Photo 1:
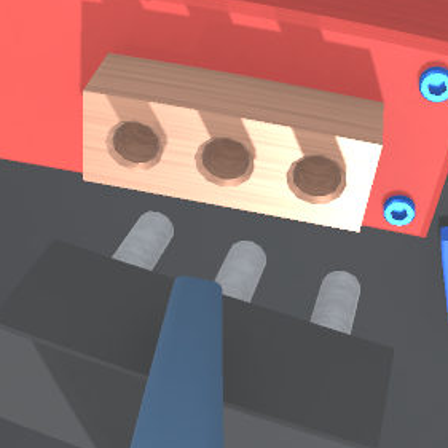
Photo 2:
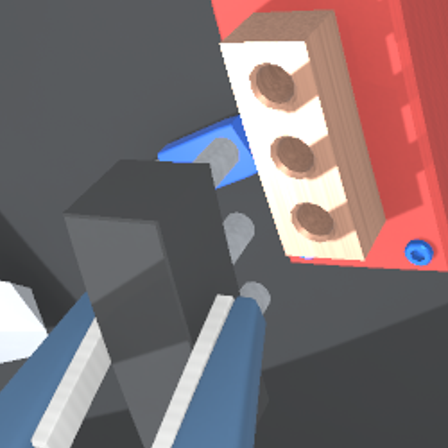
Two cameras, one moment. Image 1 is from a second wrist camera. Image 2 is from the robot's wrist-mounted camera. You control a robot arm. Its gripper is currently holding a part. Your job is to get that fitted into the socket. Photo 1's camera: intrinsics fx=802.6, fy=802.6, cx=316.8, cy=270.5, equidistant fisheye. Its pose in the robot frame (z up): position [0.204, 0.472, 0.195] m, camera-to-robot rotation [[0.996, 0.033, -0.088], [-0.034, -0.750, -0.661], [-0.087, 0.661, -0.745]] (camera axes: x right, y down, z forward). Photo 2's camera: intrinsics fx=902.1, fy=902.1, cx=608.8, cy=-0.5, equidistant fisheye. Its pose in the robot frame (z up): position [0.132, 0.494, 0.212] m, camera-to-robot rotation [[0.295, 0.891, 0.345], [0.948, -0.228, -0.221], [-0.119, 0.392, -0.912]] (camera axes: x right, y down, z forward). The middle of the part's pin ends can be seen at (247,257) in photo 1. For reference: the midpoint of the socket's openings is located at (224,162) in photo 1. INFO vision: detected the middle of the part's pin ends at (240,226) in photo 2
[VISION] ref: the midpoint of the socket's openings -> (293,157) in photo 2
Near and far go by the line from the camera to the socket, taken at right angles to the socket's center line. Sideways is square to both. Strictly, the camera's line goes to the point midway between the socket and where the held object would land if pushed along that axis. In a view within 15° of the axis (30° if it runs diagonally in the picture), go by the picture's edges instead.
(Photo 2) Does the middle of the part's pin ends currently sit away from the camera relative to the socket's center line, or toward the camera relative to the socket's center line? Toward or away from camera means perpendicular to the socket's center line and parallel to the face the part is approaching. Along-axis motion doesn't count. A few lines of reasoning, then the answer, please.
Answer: Photo 2: leading end at (240,226), socket at (293,157)
Photo 1: leading end at (247,257), socket at (224,162)
Let g be the gap along the axis, d the offset away from photo 2's camera, and s the offset to the right in photo 2
s ≈ -0.2 mm
In photo 2 it looks 13.0 mm out along the axis: 0.68 g + 0.74 d = 13.0
In photo 1 it looks 6.2 mm across the axis (right is positive): 0.81 d + 0.59 s = 6.2
Solving: g = 10.6 mm, d = 7.8 mm
Final answer: Away
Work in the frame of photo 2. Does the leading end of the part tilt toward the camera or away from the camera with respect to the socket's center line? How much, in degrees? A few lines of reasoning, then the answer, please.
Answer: Leading end at (240,226)
30 mm back along its center line: (152,349)
If it were straight, that would be at (139,367)
The difference has a component of 19.5 px toward the camera
At about 4.11 px/mm, that's 19.5 / 4.11 = 4.7 mm
Its back end leans asin(4.7 / 30) = 9° that way, so its leading end points away from the camera
Final answer: 9 degrees away
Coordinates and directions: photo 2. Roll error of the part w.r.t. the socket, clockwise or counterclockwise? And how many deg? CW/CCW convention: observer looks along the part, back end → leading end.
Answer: 4 degrees clockwise
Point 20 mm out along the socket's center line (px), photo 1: (192,264)
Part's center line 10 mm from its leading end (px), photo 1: (225,304)
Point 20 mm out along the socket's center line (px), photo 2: (233,237)
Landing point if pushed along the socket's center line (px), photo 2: (269,186)
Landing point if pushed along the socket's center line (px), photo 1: (259,205)
